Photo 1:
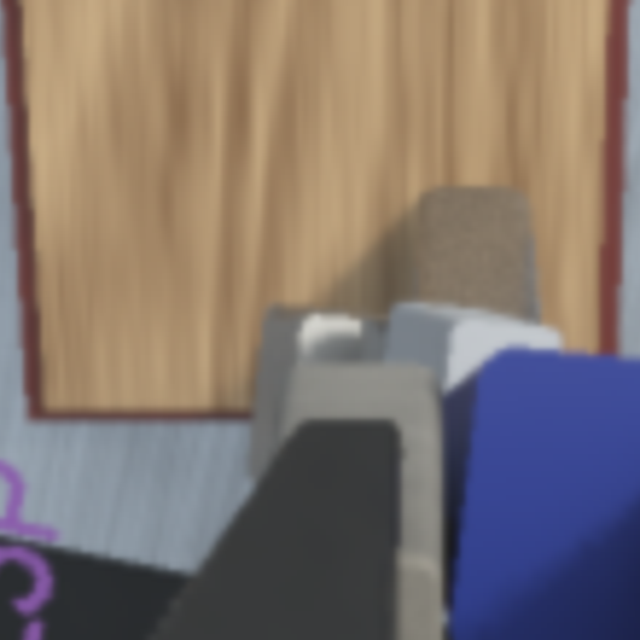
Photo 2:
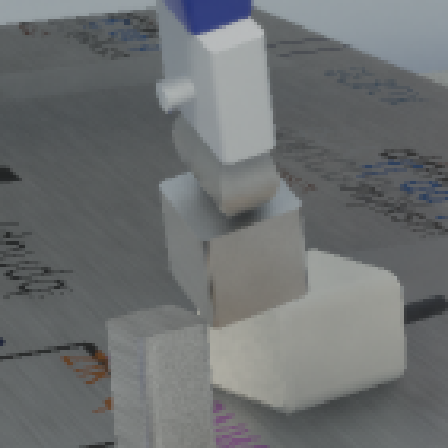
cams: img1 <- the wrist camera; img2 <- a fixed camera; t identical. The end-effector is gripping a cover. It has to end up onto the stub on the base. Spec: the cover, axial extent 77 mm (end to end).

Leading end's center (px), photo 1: [344, 401]
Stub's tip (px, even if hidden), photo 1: [479, 427]
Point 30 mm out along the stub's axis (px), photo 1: [485, 579]
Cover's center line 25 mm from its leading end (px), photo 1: [408, 429]
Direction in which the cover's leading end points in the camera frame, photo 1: [-0.26, -0.05, 0.96]
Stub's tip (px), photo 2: [156, 320]
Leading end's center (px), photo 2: [240, 283]
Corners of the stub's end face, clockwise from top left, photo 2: [100, 320], [171, 303], [213, 321], [141, 338]
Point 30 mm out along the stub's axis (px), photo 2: [143, 133]
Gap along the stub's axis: 4.5 mm
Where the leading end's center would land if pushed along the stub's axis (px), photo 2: [241, 310]
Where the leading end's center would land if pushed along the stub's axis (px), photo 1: [345, 381]

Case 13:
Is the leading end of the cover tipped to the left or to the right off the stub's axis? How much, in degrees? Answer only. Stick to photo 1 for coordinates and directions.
14° left

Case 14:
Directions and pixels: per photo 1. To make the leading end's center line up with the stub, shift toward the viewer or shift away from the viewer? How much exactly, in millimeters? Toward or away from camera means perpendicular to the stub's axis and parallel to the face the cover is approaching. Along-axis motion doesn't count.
4.5 mm away

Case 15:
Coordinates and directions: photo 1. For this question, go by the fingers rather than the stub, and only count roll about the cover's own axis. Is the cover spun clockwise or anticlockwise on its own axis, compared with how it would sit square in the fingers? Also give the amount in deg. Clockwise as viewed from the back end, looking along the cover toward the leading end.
6° clockwise

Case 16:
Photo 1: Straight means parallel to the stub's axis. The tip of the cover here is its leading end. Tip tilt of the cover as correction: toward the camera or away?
As correction, the tip should be tilted 20° toward the camera.

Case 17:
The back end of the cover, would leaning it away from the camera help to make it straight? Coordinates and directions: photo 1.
Yes

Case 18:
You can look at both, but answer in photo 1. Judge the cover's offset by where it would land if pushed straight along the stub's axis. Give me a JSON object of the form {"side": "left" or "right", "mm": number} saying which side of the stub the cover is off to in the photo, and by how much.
{"side": "left", "mm": 12.7}

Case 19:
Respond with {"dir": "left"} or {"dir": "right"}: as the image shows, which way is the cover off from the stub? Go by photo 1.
{"dir": "left"}

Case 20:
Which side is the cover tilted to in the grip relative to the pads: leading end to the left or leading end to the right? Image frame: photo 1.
Left

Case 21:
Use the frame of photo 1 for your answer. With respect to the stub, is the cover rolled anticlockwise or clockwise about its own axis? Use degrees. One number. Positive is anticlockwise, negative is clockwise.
-9

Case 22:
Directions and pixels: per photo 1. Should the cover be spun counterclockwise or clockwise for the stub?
Counterclockwise

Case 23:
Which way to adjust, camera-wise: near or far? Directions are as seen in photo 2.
Near.

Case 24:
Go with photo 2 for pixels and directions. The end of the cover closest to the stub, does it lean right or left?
It leans right.
